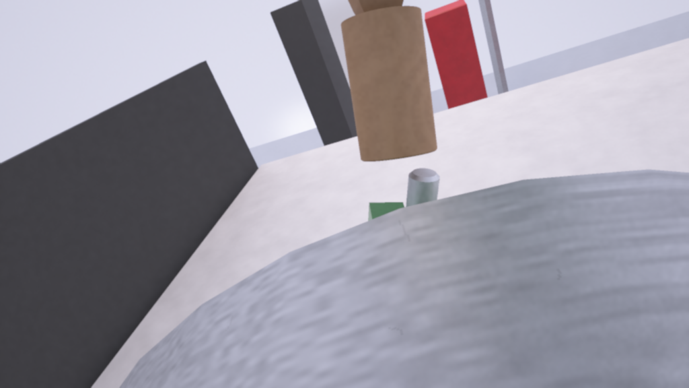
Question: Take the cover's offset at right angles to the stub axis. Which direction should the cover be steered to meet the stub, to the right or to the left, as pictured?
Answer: It should be steered to the right.

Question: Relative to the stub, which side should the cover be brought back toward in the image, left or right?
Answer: Right

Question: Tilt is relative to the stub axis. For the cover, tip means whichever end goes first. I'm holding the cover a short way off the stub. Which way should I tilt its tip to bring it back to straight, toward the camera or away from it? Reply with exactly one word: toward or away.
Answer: away

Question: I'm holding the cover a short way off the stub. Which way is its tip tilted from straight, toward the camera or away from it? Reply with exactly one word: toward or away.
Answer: toward

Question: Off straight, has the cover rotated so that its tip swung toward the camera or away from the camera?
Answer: Toward the camera

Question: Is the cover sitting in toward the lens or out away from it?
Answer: out

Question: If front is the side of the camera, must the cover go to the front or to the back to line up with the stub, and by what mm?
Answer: To the front, 0.7 mm.

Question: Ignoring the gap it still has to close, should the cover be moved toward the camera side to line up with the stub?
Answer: Yes

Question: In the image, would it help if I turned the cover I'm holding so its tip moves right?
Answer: No

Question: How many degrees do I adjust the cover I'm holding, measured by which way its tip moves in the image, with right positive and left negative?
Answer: -12°

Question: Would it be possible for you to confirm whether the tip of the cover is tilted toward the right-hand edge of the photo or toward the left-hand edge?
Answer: It is tilted toward the right-hand edge.
